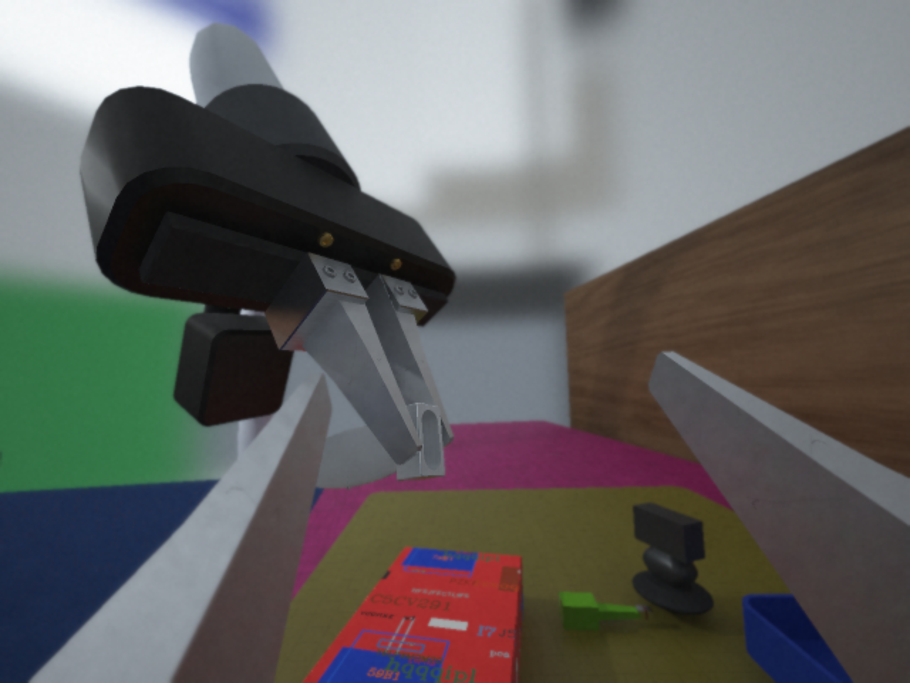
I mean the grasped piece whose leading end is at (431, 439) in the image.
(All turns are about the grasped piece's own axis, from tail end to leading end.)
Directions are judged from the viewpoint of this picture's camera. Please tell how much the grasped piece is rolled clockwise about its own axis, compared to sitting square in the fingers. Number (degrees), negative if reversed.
12
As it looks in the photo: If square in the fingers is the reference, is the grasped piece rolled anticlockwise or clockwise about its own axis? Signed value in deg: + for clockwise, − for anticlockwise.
12
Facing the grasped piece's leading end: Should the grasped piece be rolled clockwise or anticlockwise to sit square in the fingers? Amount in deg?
anticlockwise, 12°
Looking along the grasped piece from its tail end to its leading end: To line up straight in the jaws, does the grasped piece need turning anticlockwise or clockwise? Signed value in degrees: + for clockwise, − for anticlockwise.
12
